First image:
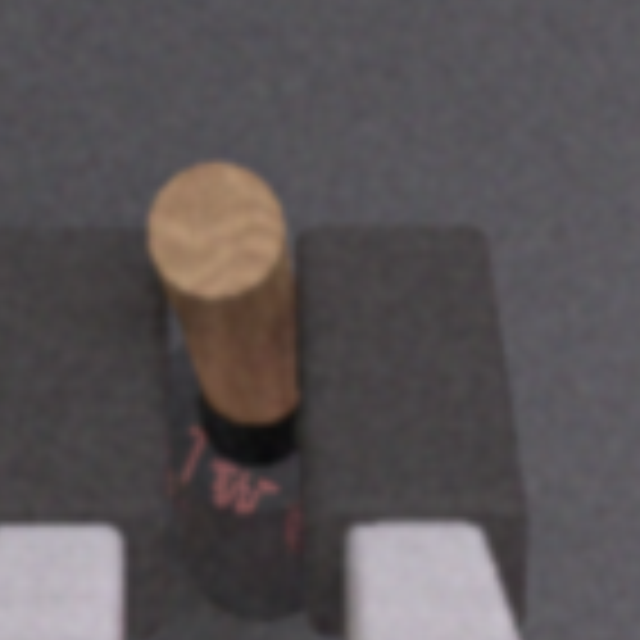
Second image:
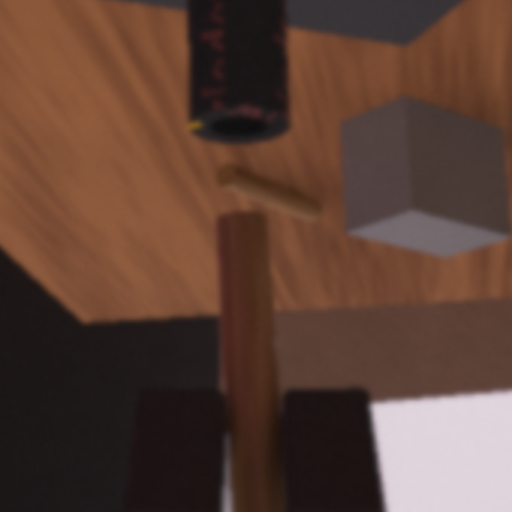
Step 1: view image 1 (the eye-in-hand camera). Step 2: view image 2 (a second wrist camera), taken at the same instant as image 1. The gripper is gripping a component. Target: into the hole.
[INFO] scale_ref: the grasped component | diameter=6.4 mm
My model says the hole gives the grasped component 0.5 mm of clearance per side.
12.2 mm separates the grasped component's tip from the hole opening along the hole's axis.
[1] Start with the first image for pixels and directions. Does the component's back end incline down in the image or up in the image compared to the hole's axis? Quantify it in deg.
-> 3° down

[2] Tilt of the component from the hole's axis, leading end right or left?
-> right

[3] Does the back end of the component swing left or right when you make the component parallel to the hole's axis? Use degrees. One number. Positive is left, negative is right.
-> -2

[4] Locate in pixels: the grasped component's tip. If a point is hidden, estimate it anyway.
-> x=253, y=368

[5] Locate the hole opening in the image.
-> x=255, y=409

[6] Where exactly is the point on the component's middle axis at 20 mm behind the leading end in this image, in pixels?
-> x=236, y=305

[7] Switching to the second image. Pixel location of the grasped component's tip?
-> x=241, y=219

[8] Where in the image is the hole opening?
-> x=239, y=126

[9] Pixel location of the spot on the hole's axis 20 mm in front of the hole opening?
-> x=243, y=282

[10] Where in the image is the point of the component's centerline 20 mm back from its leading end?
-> x=251, y=381

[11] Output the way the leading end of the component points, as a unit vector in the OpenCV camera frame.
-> [-0.05, -0.92, 0.38]

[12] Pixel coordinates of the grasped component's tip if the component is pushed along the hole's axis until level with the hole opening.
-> x=239, y=126

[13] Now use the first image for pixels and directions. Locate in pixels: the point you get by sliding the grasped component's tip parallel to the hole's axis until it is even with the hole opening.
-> x=256, y=411
